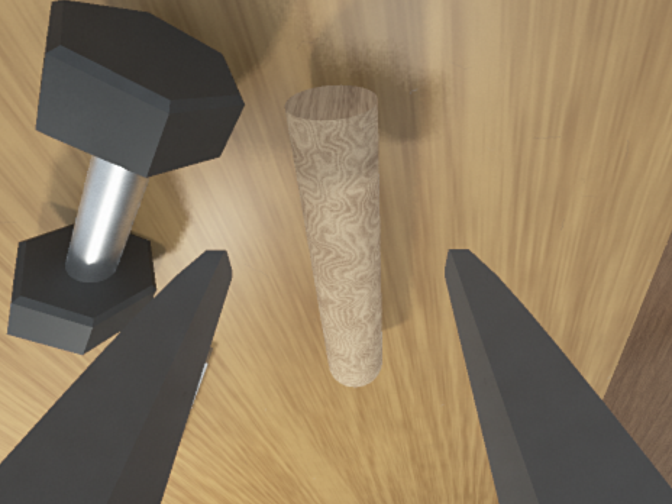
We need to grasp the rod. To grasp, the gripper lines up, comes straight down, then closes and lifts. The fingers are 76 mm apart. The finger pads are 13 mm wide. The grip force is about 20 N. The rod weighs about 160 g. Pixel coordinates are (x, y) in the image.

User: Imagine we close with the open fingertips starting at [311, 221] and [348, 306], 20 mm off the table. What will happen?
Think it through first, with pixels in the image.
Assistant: Way in: a finger hits the rod at [350, 333].
Answer: A finger hits the rod on the way in.
